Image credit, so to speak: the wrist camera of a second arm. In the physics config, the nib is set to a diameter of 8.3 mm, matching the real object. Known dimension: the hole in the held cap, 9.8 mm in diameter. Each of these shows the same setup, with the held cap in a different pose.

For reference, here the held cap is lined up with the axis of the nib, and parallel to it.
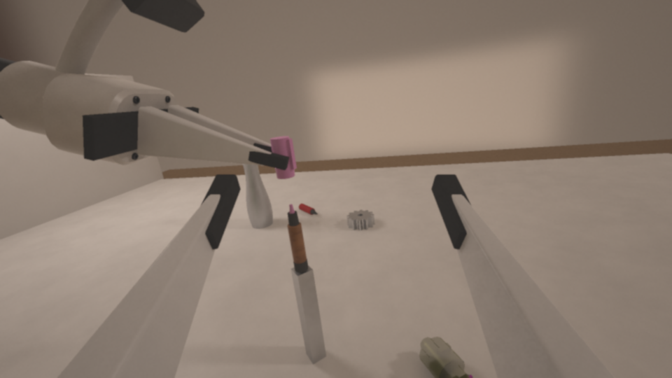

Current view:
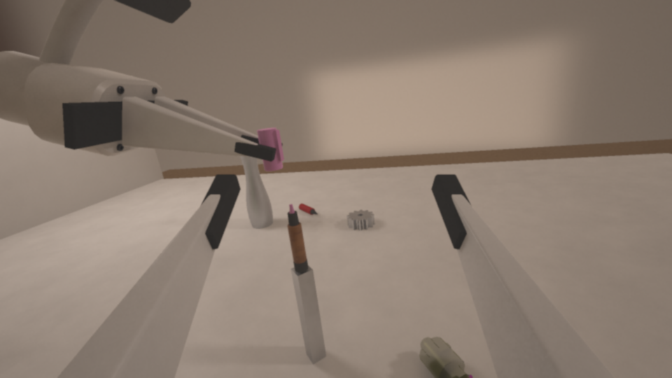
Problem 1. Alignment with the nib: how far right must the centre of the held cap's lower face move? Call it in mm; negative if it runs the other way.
+7.8
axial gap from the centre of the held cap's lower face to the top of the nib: 29.1 mm

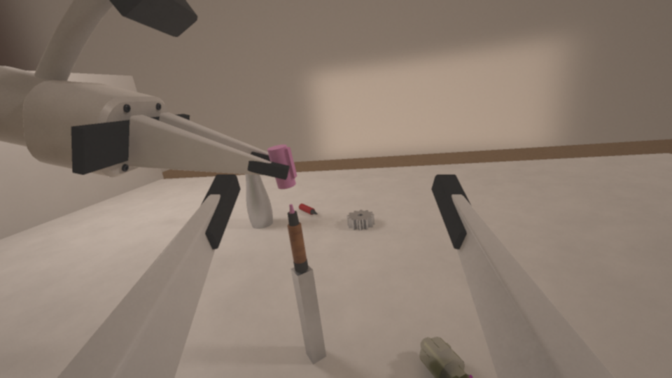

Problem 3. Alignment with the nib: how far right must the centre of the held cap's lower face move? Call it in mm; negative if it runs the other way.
+0.4
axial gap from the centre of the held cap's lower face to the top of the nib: 17.1 mm

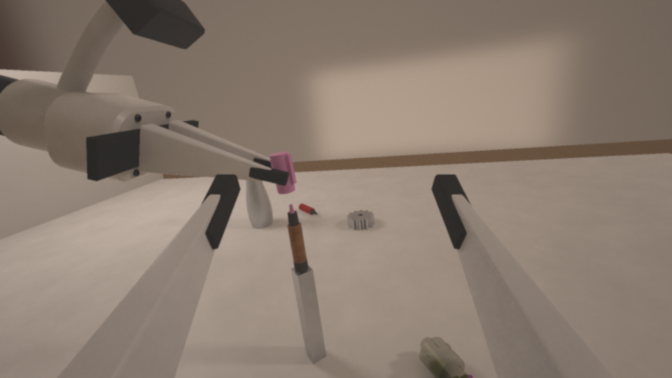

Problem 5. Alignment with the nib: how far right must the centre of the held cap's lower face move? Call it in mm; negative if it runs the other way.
+1.4
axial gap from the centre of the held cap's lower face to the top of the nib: 11.1 mm

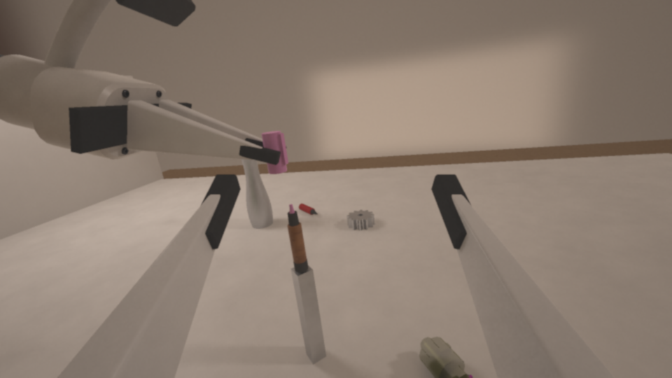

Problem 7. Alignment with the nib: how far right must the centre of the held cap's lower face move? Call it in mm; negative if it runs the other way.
+5.2
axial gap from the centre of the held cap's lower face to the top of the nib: 26.6 mm

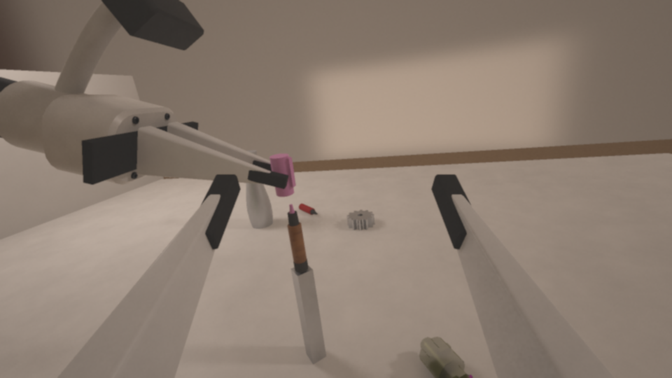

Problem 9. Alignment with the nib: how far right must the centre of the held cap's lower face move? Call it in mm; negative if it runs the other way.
+2.6
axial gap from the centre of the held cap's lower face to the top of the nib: 10.2 mm

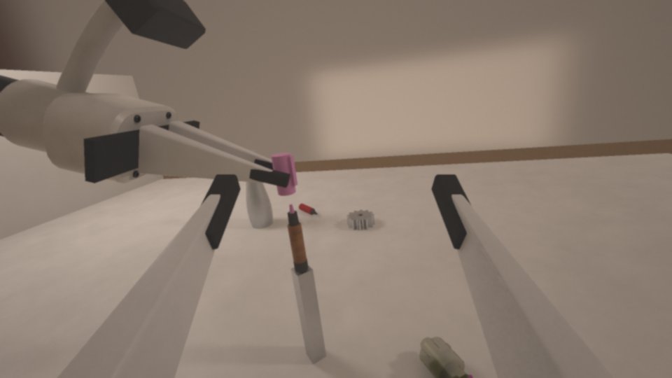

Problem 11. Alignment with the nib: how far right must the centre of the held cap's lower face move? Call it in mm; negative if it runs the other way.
+1.2
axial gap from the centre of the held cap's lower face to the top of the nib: 10.9 mm

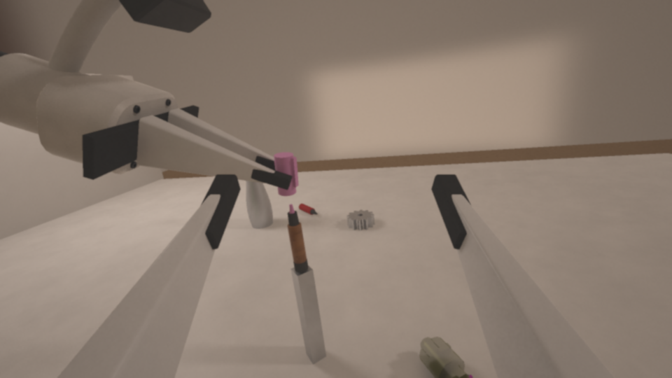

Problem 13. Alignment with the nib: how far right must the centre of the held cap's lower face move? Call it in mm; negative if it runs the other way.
+1.1
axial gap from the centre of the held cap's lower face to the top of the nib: 11.2 mm
